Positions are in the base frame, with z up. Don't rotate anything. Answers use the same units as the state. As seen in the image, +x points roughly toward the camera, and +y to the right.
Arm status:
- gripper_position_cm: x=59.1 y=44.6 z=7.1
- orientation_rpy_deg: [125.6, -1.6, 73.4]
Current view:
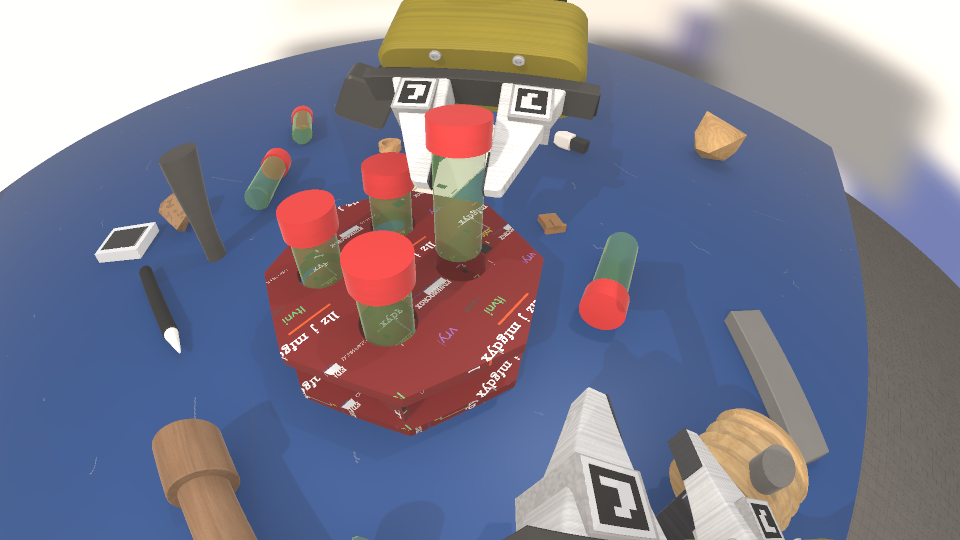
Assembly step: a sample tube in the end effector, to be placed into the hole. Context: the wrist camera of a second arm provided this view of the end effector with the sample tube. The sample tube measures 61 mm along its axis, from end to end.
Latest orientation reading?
[125.6, -1.6, 73.4]
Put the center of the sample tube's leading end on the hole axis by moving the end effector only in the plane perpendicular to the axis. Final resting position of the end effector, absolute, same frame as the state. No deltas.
x=59.4 y=44.7 z=7.1
